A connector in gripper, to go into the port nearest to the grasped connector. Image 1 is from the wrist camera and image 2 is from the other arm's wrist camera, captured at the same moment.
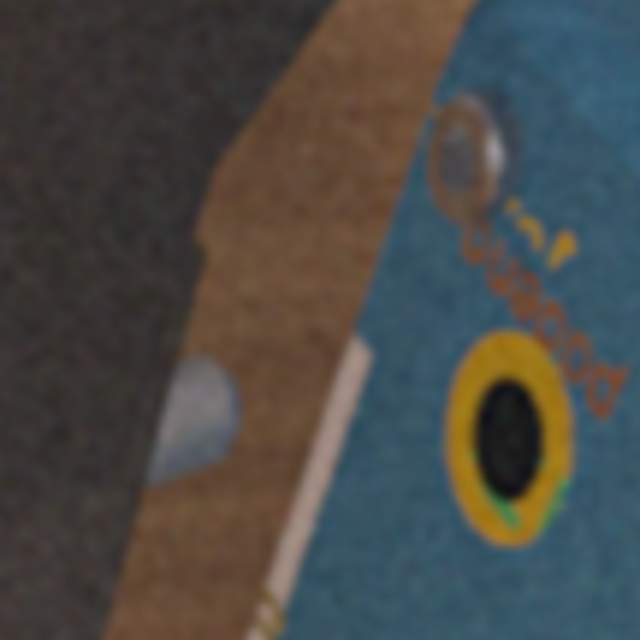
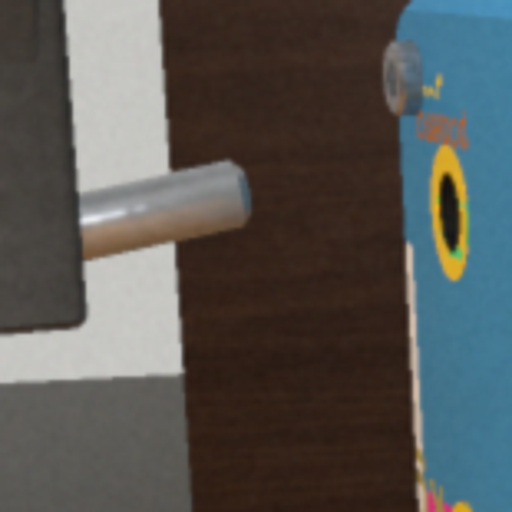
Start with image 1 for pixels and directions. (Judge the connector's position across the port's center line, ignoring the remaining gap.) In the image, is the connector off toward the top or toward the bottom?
Top
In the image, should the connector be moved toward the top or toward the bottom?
Bottom
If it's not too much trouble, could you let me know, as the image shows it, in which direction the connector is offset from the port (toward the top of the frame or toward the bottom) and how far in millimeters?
Toward the top of the frame, 4.2 mm
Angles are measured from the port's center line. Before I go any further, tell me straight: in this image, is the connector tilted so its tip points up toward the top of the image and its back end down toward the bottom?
Yes
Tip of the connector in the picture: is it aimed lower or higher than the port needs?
higher
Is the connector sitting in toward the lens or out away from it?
out
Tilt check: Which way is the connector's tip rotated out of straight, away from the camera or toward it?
The tip is rotated 5° toward the camera.
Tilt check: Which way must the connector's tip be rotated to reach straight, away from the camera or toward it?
The tip must be rotated 5° away from the camera.
